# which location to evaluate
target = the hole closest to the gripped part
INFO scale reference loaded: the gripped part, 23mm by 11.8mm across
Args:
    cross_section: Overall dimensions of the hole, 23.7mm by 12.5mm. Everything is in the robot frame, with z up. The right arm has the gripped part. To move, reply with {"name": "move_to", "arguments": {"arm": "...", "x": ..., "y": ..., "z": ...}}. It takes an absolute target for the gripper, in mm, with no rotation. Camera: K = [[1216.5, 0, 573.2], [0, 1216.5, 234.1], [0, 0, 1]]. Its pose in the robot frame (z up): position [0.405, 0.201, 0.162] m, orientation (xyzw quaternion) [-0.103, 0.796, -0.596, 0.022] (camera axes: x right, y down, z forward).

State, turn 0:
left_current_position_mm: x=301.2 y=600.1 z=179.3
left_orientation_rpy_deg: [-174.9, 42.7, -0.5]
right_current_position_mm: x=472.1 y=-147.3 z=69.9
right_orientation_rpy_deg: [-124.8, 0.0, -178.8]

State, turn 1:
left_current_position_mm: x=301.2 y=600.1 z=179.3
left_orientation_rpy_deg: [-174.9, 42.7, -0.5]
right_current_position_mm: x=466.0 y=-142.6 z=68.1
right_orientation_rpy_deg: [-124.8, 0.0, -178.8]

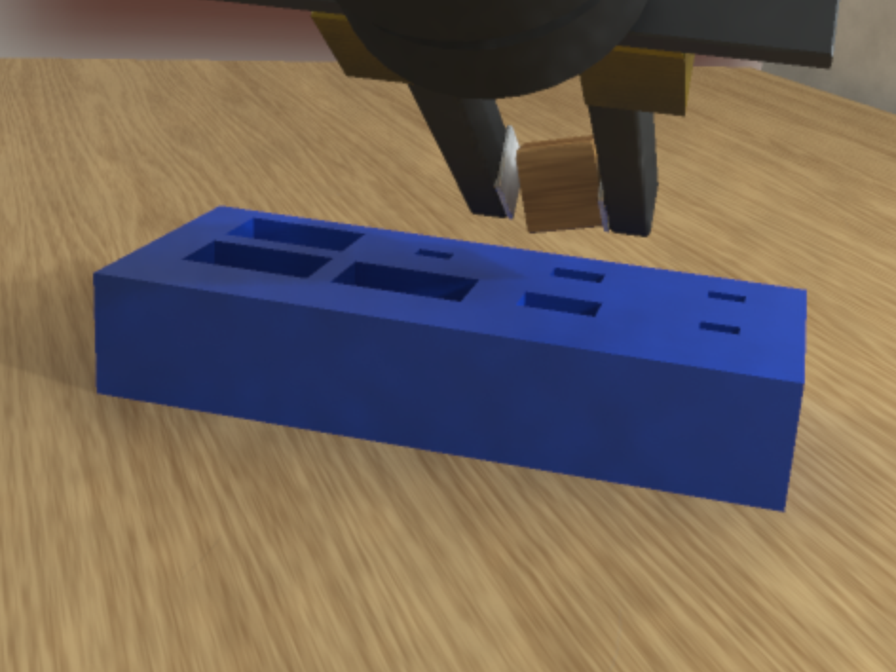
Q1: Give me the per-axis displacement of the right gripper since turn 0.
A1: x=-6.1 y=4.7 z=-1.8
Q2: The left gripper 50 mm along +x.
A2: {"name": "move_to", "arguments": {"arm": "left", "x": 351.2, "y": 600.1, "z": 179.3}}
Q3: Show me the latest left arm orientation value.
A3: [-174.9, 42.7, -0.5]
